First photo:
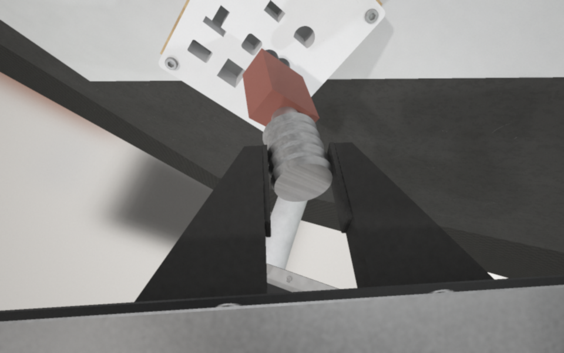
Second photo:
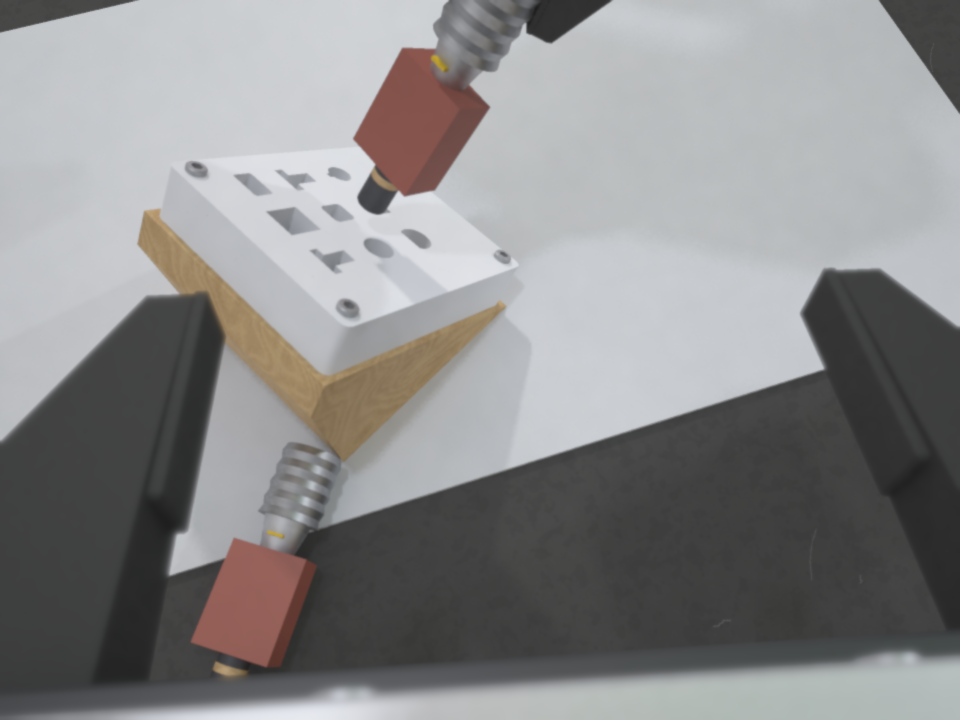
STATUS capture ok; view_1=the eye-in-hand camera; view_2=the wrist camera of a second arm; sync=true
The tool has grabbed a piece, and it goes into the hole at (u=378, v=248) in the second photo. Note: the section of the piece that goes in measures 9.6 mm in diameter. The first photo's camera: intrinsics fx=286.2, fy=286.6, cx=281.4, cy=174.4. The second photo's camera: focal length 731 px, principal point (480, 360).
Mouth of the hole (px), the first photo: (280, 67)
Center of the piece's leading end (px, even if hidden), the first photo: (268, 58)
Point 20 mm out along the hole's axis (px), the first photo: (282, 83)
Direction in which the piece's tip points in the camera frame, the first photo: [-0.17, -0.75, 0.64]
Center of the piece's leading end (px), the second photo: (371, 204)
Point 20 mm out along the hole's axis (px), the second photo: (402, 192)
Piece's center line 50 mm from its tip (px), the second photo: (454, 65)
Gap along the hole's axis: 9 mm
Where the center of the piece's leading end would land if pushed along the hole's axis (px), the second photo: (361, 228)
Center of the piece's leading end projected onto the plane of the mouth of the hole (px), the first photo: (268, 52)

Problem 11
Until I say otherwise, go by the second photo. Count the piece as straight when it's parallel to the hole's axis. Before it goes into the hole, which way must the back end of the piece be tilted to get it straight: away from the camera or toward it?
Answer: The back end must be tilted 6.4° away from the camera.

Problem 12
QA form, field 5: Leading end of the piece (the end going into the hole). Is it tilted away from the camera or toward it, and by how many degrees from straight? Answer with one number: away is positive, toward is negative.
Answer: 6.4°

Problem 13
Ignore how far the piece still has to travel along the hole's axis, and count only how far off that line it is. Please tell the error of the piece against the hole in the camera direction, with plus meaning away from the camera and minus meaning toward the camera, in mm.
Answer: +7 mm

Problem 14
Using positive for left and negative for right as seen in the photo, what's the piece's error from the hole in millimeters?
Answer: +7 mm

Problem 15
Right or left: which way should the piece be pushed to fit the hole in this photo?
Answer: It should be pushed to the right.
